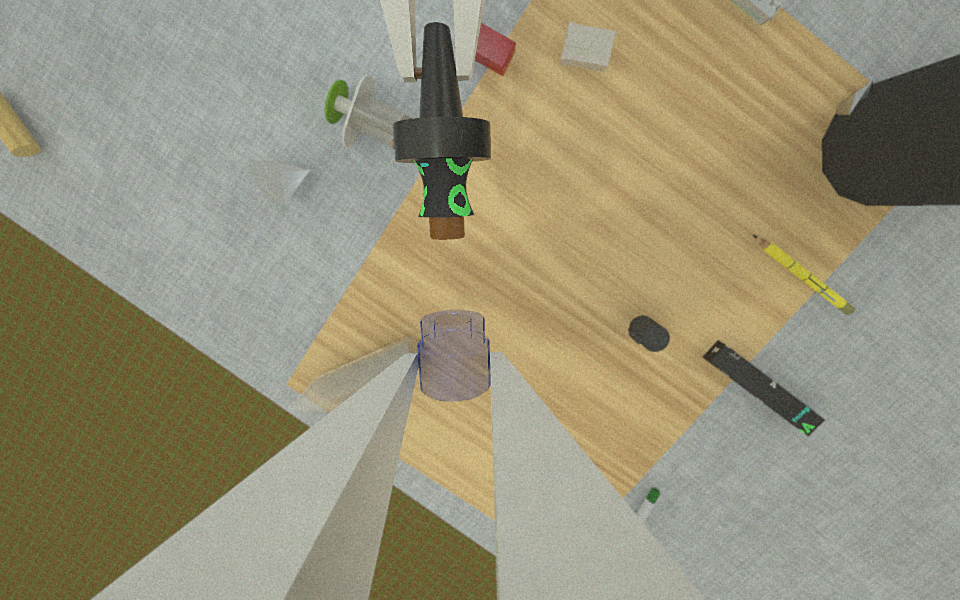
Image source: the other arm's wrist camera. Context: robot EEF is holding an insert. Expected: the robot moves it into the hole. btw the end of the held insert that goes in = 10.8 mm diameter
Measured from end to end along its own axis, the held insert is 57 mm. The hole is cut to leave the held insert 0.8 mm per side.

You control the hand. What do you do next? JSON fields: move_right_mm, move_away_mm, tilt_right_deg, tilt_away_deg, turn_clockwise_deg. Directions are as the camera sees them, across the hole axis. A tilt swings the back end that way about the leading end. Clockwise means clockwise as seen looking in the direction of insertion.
{"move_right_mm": 0.3, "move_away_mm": 0.2, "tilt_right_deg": 0, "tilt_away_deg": 0, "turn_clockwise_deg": 0}
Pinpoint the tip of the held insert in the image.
[447, 237]
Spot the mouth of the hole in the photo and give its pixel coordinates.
[452, 318]
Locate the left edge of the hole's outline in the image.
[433, 319]
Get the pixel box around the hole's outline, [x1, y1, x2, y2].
[433, 313, 471, 324]
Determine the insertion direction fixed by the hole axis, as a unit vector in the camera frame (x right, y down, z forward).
[0.03, 0.96, 0.27]
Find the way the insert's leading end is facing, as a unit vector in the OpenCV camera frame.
[0.03, 0.96, 0.27]
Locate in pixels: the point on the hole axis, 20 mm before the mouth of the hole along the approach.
[449, 258]
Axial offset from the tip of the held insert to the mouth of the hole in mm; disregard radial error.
26.6 mm
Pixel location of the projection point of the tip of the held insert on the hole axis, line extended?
[448, 237]
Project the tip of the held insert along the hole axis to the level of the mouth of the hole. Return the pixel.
[451, 318]
